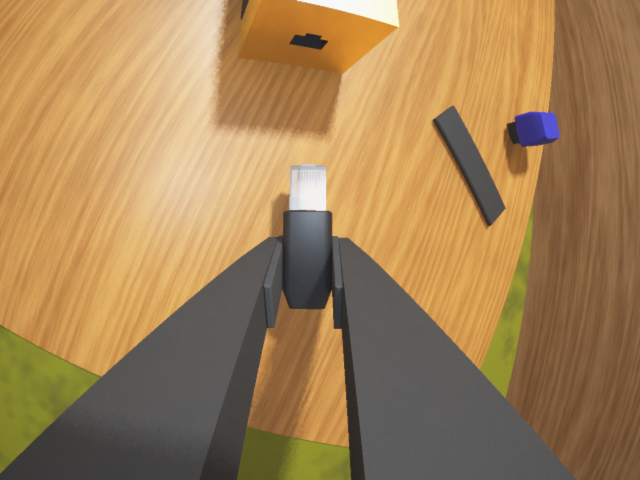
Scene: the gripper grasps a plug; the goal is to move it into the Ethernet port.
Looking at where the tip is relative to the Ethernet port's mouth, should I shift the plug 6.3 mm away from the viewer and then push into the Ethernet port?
No. That move goes the wrong way. Tilt the plug's back end 4° away from the viewer, pivoting on its tip. Turn it 22° clockwise, as seen from its back end. Shift the plug 6.3 mm toward the viewer. Then push it straight in.
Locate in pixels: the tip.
(308, 167)
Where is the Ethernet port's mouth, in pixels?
(308, 42)
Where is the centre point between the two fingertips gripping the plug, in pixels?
(308, 253)
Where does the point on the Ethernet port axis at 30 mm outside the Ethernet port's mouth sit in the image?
(307, 121)
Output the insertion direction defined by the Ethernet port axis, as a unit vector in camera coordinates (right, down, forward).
[0.01, -1.00, -0.01]
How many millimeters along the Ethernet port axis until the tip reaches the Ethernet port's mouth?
44.2 mm
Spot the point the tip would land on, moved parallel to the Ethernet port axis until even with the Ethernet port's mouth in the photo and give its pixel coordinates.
(309, 50)
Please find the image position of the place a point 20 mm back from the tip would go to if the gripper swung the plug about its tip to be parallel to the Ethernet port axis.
(308, 227)
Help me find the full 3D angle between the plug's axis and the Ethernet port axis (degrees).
4°
